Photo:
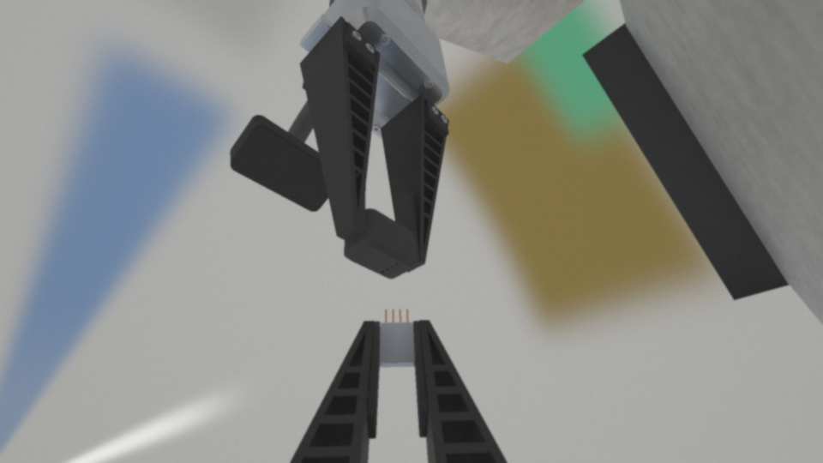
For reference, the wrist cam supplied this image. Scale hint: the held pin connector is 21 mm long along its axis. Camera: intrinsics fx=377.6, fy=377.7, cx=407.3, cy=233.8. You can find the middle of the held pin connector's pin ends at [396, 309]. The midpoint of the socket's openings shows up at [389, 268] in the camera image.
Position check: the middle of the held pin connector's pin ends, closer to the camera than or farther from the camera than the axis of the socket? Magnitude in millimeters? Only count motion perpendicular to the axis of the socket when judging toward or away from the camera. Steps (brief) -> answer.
Tip at [396, 309], socket at [389, 268]
Gap along the axis ≈ 17.3 mm
Pushed straight in, it lands at [394, 268]
Its miss has a component of 0.4 px farther from the camera
Scale that way ≈ 1.35 px/mm
Offset = 0.4 / 1.35 = 0.3 mm
Final answer: farther, 0.3 mm
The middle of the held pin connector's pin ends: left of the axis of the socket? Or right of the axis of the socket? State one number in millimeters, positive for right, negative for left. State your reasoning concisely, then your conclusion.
Tip at [396, 309], socket at [389, 268]
Gap along the axis ≈ 17.3 mm
Pushed straight in, it lands at [394, 268]
Its miss has a component of 5.0 px right
Scale that way ≈ 2.59 px/mm
Offset = 5.0 / 2.59 = 1.9 mm
Final answer: 1.9
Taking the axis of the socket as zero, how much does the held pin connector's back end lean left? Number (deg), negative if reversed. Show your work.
Tip at [396, 309]
20 mm back along its center line: [397, 362]
If it were straight, that would be at [399, 366]
The difference has a component of 1.8 px left
At about 3.08 px/mm, that's 1.8 / 3.08 = 0.6 mm
Its back end leans asin(0.6 / 20) = 2° that way, so its tip points right
Final answer: 2
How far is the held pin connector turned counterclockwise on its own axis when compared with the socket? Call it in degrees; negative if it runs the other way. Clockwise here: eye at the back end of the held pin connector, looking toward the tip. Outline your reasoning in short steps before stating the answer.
Across its tip, its midline runs from [385, 309] to [408, 309]
Matched to the socket, that would run from [388, 314] to [405, 305]
So it's rolled about 44° clockwise
Final answer: -44
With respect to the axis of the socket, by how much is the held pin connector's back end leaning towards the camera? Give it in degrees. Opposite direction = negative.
8
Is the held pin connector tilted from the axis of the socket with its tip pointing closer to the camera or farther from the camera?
farther
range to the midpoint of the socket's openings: 14.6 cm
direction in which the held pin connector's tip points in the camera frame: [-0.03, -0.71, 0.70]
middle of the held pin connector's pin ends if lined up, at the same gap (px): [391, 309]
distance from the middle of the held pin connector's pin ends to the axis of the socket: 2.0 mm
